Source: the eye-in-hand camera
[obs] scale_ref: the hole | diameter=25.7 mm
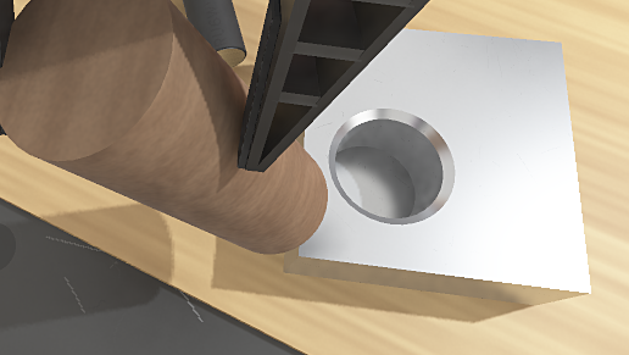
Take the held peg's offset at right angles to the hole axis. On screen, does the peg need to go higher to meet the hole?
Yes

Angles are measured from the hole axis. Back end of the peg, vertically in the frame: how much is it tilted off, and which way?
2°, down

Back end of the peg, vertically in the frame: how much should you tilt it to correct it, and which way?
2°, up

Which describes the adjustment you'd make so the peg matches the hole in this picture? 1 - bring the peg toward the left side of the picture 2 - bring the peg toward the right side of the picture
2

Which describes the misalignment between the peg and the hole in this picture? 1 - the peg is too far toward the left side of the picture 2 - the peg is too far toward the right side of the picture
1

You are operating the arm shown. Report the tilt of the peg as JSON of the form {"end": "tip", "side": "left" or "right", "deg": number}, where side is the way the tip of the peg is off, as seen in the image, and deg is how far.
{"end": "tip", "side": "right", "deg": 25}

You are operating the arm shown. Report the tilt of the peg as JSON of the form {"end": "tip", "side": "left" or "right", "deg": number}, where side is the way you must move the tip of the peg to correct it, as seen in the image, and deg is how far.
{"end": "tip", "side": "left", "deg": 25}
